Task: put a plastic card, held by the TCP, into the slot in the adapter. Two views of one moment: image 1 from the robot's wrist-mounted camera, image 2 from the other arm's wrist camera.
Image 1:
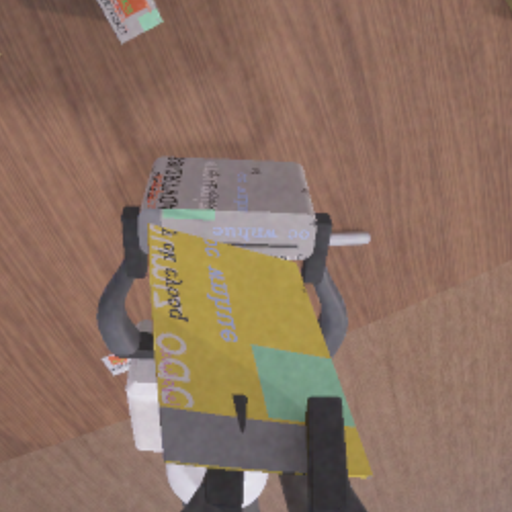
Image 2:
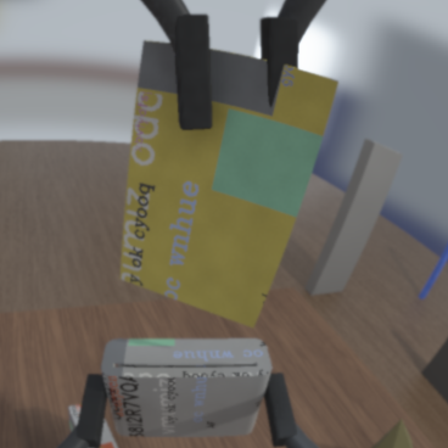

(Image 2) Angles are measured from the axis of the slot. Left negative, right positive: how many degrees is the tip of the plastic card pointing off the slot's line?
-8.5°
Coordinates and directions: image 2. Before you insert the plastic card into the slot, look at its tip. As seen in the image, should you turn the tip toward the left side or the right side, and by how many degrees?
The right side, 8.5 degrees
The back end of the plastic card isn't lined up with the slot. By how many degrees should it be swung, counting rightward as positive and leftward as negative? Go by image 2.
-8.5°
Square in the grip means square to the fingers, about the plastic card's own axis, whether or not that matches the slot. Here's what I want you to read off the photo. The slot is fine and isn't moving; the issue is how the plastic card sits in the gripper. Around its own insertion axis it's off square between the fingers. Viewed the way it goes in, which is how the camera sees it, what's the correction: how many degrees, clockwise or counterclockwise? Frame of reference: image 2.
24.3 degrees counterclockwise
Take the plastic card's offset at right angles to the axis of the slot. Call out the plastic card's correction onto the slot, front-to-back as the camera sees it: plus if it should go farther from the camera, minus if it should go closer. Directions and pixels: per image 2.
-13.3 mm
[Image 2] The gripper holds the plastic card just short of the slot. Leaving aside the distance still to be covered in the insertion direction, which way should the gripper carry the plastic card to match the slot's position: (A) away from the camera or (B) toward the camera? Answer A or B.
B
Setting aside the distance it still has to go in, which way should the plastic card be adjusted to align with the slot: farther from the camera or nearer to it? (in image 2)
Nearer
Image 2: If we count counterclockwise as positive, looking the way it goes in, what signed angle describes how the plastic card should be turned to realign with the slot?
21.0°
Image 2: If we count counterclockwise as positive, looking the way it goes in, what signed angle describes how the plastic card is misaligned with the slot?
-21.0°
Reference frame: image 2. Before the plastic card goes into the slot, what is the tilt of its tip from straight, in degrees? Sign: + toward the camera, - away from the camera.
-3.5°
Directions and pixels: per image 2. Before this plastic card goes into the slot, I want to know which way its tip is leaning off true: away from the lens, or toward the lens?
Away from the lens
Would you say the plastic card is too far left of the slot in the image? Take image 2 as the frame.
Yes
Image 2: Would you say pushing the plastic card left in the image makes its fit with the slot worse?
Yes
